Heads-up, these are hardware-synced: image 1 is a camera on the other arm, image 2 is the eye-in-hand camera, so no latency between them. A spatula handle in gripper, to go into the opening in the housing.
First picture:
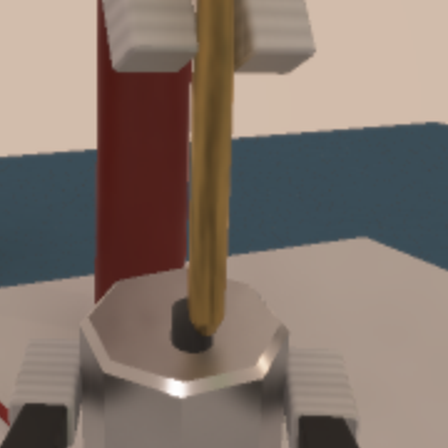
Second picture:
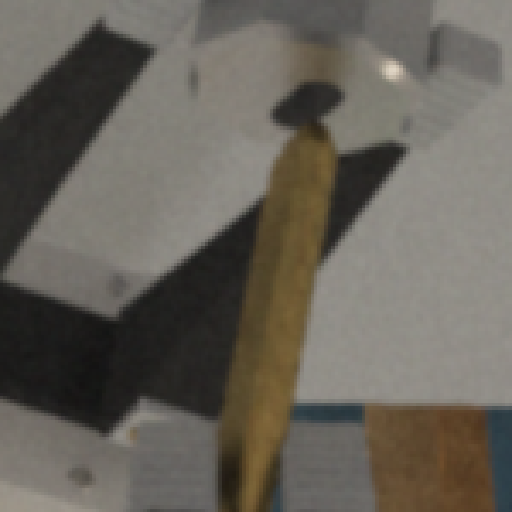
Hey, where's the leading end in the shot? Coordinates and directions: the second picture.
[309, 133]

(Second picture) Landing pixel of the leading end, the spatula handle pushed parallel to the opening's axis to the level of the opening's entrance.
[311, 117]

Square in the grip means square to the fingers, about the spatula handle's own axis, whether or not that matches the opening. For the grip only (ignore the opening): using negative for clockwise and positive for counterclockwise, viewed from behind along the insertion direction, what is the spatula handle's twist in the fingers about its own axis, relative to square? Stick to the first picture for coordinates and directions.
-24.8°

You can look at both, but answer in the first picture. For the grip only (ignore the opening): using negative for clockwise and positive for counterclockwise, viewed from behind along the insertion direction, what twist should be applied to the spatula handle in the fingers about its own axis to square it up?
24.8°

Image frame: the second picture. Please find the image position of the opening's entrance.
[306, 106]

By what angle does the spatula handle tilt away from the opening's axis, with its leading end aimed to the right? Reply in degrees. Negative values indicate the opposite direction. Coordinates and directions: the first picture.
0.0

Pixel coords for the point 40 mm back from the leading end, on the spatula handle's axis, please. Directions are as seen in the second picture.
[253, 428]

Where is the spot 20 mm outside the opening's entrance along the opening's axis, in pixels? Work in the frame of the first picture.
[194, 209]

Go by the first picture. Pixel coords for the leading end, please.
[205, 318]

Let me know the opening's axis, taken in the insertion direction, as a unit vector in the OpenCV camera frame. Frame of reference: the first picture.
[0.02, 0.91, 0.41]

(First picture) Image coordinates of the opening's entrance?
[192, 324]

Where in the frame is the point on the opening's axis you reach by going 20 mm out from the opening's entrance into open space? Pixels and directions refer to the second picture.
[282, 243]

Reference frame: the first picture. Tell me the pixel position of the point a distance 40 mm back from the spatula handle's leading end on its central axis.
[212, 74]

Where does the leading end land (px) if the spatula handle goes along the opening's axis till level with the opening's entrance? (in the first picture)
[205, 332]

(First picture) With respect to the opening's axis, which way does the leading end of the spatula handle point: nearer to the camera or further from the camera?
Further

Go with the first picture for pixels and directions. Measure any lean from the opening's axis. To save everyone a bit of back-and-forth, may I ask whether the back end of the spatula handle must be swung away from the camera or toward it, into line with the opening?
Away

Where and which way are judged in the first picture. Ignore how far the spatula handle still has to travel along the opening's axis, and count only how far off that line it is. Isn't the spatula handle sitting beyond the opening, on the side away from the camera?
No
